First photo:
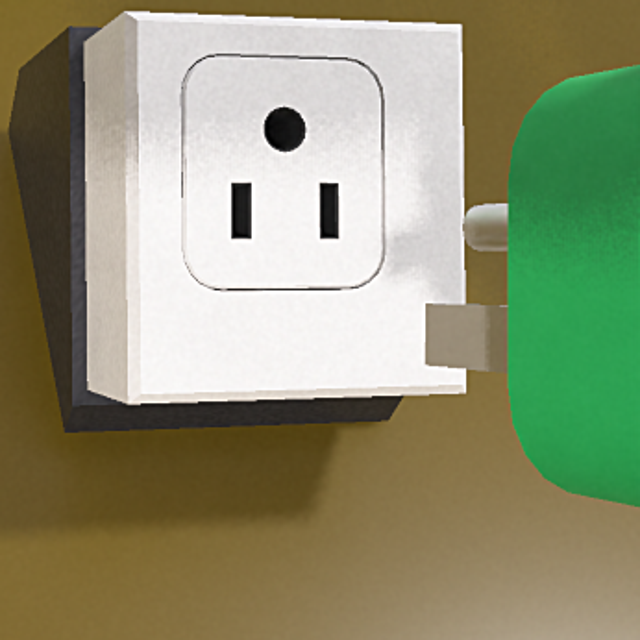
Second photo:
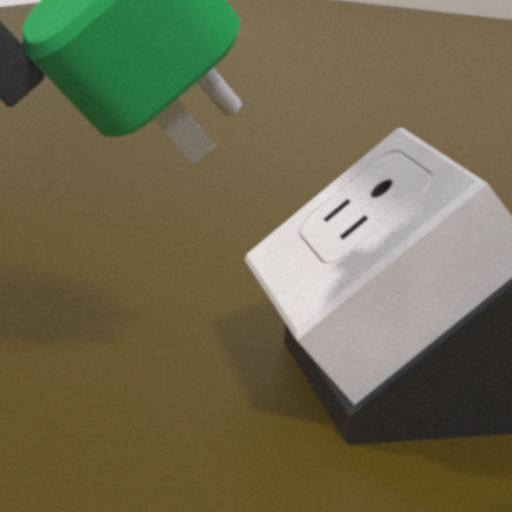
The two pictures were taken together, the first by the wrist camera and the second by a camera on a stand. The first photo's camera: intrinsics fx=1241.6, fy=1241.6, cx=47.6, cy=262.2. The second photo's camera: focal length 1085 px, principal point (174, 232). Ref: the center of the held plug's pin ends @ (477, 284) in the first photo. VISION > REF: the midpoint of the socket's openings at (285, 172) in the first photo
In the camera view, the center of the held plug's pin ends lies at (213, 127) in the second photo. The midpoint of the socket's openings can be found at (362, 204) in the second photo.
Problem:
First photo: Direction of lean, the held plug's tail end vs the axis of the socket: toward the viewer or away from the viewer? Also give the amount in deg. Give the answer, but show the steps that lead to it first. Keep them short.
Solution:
If it were straight, the held plug would be seen about 32° from end-on
It's seen about 42° from end-on
Its tail end leans 42 - 32 = 10° away from the viewer, so its tip points toward the viewer
Final answer: Away, 10 deg

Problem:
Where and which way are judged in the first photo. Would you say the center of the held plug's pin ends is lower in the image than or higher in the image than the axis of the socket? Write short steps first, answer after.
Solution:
Tip at (477, 284), socket at (285, 172)
Gap along the axis ≈ 39.8 mm
Pushed straight in, it lands at (315, 283)
Its miss has a component of 112.8 px toward the bottom of the picture
Scale that way ≈ 7.38 px/mm
Offset = 112.8 / 7.38 = 15.3 mm
Final answer: Lower

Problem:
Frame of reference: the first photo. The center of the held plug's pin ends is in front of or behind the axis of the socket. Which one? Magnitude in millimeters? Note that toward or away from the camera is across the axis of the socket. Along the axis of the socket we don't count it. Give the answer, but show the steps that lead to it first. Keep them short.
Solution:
The first photo: tip at (477, 284), socket at (285, 172)
The second photo: tip at (213, 127), socket at (362, 204)
Let g be the gap along the axis, d the offset away from the first photo's camera, and s the offset downward in the first photo
s ≈ 15.3 mm
In the first photo it looks 17.0 mm out along the axis: 0.4 g + 0.91 d - 0.1 s = 17.0
In the second photo it looks 33.5 mm out along the axis: 0.9 g - 0.43 d - 0.07 s = 33.5
Solving: g = 39.8 mm, d = 2.9 mm
Final answer: Behind, 2.9 mm

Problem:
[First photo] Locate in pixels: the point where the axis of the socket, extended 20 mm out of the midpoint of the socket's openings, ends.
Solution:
(352, 158)

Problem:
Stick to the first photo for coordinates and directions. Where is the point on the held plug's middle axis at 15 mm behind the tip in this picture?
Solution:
(590, 285)

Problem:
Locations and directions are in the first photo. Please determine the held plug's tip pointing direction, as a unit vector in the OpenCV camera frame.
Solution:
[-0.39, 0.01, 0.92]

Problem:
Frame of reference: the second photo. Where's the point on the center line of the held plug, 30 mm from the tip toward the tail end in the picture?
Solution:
(130, 29)

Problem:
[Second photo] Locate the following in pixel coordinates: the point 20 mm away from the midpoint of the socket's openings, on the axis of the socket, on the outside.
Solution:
(312, 143)

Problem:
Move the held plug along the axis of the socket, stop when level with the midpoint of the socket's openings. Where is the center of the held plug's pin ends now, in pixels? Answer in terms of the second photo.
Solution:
(318, 251)

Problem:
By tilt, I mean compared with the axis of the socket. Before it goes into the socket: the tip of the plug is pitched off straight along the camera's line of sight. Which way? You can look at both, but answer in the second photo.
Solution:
Away from the lens
